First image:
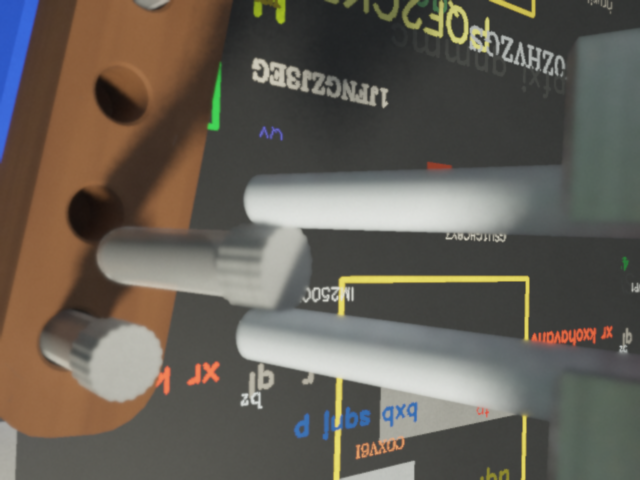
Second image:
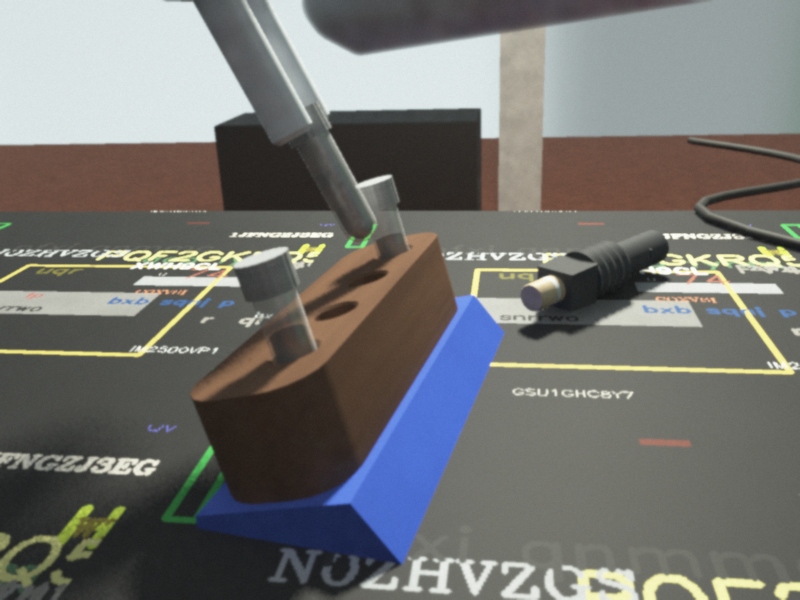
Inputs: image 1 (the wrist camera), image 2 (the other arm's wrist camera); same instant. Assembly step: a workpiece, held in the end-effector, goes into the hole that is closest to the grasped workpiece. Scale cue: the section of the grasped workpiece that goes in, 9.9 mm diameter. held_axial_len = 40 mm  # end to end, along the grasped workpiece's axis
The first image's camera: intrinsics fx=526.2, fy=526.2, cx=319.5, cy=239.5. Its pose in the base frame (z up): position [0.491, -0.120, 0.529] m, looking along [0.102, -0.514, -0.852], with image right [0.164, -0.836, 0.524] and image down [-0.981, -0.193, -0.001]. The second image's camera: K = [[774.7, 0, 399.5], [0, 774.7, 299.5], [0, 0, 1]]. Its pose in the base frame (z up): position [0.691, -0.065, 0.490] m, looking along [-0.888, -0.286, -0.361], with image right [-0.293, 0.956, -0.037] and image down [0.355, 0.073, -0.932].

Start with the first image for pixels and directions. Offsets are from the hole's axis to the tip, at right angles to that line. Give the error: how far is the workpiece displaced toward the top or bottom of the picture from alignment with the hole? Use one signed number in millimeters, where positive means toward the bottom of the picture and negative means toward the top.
+7 mm

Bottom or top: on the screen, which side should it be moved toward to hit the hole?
top

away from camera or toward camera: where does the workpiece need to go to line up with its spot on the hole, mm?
away from camera, 1 mm

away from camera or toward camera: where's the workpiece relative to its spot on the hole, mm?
toward camera, 1 mm

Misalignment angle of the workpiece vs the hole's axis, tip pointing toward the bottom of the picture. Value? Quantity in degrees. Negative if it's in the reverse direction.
1

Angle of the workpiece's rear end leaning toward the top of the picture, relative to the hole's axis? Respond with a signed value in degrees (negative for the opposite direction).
1

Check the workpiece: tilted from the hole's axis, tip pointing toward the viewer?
Yes
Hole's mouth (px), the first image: (98, 213)
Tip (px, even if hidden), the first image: (110, 253)
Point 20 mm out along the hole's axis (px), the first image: (150, 215)
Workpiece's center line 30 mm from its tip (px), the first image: (235, 264)
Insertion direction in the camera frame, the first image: [-0.72, -0.05, 0.69]
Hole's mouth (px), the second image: (367, 278)
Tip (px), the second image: (367, 239)
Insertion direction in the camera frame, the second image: [0.28, 0.92, 0.27]
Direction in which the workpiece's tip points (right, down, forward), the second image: [0.47, 0.85, 0.24]
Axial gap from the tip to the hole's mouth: 9 mm
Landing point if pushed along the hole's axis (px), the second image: (376, 269)
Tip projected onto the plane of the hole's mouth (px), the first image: (89, 250)

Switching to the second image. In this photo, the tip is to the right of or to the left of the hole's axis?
Right

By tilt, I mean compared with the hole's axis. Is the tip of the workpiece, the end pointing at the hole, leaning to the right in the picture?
Yes

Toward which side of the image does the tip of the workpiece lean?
Right
